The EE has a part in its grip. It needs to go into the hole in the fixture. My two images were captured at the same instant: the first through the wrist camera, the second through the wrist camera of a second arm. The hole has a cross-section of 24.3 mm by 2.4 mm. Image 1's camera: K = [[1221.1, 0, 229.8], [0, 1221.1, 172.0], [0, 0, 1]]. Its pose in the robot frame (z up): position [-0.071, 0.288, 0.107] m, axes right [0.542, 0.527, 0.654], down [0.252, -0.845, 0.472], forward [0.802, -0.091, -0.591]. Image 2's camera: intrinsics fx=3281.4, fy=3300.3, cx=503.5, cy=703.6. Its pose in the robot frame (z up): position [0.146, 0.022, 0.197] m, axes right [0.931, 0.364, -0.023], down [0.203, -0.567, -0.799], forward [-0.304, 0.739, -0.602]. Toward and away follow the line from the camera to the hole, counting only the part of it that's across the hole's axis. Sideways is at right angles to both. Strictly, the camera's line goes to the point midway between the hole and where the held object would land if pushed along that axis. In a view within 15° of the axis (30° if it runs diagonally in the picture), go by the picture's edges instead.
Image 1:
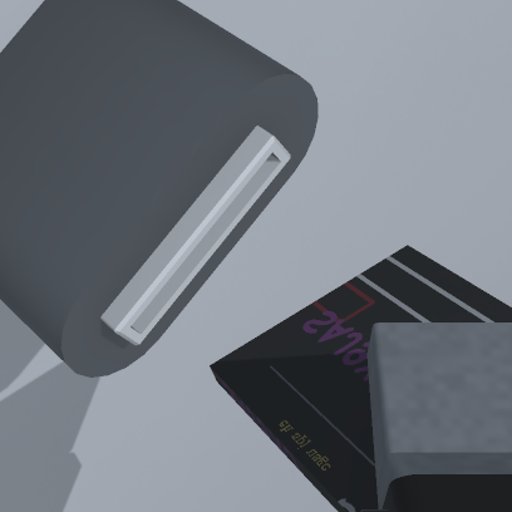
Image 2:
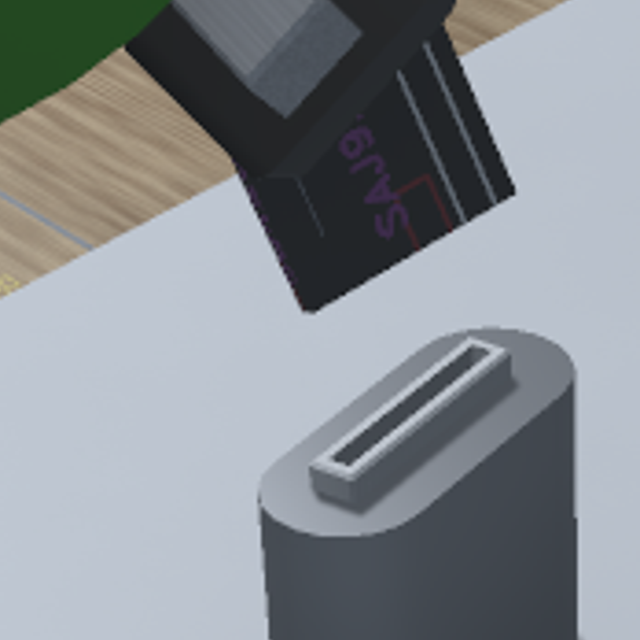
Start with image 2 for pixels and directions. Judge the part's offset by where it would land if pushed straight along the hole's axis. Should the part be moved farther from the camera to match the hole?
No
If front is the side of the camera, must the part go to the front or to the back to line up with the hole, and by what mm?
To the front, 1 mm.
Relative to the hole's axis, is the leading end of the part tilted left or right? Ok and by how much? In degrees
21.3° right
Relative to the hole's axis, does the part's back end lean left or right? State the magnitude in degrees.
21.3° left
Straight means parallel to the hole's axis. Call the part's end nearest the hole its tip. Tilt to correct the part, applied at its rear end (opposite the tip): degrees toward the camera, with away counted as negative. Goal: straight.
14.6°
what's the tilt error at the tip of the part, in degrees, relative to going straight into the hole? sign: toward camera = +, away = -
+14.6°
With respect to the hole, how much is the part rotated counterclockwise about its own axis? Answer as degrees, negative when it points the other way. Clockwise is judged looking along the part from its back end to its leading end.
-22.5
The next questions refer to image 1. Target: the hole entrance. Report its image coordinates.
[206, 243]
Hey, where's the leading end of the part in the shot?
[313, 311]
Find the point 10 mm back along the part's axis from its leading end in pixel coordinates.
[361, 349]
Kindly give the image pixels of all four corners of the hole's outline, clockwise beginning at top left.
[272, 152], [281, 161], [141, 334], [130, 327]
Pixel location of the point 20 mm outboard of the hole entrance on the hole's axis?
[336, 345]
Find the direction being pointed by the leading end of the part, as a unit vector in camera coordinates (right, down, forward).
[-0.39, -0.26, 0.88]
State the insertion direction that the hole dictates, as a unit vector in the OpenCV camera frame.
[-0.65, -0.47, 0.59]
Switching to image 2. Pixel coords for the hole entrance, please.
[412, 403]
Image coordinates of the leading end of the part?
[411, 253]
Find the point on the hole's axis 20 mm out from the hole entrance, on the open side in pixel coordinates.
[403, 218]
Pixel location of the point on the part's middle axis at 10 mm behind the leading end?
[367, 156]
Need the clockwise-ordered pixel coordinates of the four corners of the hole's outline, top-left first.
[327, 459], [472, 344], [493, 351], [348, 466]
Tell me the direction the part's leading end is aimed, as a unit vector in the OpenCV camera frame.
[0.39, 0.84, 0.36]
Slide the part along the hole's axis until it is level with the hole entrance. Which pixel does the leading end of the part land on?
[417, 397]
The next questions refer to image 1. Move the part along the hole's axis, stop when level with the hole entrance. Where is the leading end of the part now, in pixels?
[213, 233]
